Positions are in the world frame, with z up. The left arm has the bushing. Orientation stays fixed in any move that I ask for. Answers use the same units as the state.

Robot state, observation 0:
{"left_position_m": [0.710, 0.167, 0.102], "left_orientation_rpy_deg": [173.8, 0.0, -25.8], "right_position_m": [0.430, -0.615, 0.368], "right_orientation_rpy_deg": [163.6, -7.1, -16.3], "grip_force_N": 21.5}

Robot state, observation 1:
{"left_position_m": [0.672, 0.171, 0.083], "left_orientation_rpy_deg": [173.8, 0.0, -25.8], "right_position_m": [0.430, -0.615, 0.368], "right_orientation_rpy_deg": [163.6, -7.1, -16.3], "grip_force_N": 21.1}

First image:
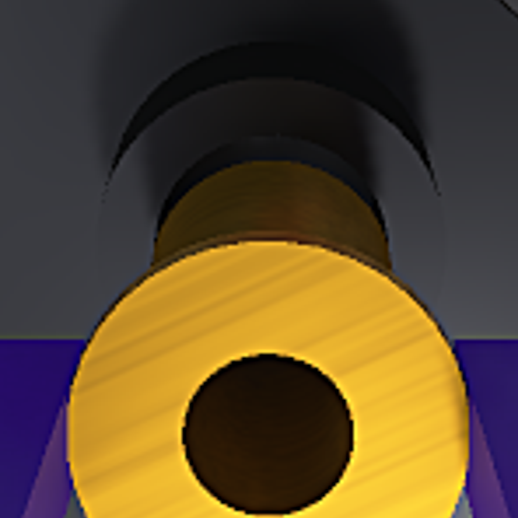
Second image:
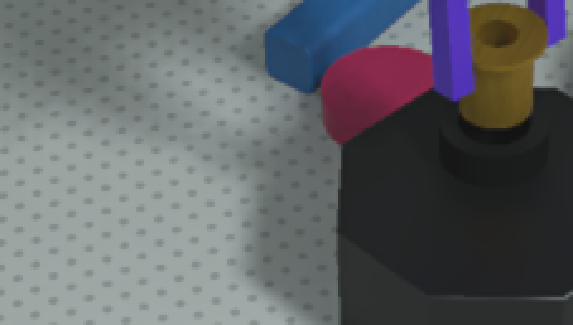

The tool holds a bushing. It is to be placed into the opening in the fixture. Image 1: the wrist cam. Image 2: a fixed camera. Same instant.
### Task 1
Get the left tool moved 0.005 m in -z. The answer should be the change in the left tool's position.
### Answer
[0.000, 0.000, -0.005]
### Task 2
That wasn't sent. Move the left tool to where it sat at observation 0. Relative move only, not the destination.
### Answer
[0.038, -0.004, 0.019]
